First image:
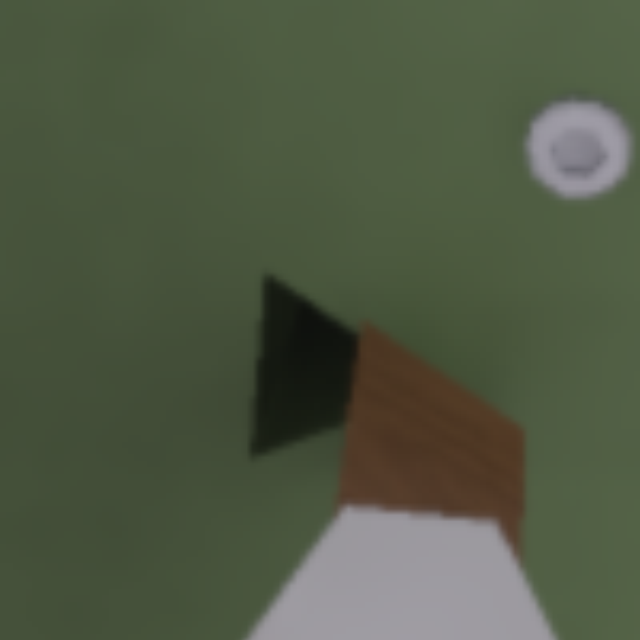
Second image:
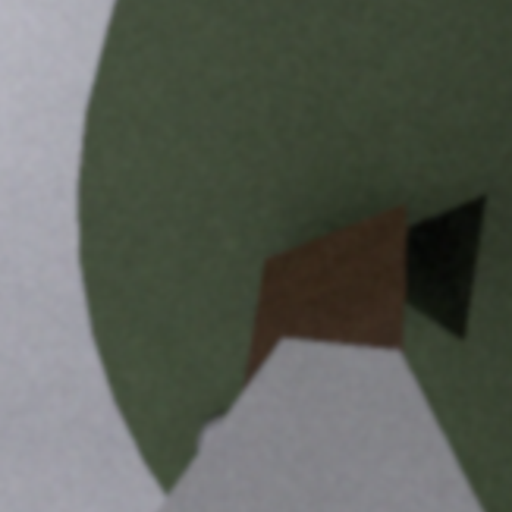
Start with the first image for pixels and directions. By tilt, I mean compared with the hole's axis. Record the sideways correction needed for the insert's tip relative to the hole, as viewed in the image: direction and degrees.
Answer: Right, 3°
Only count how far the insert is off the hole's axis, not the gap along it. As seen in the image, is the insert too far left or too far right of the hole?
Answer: Too far right
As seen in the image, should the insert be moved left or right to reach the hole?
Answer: Left
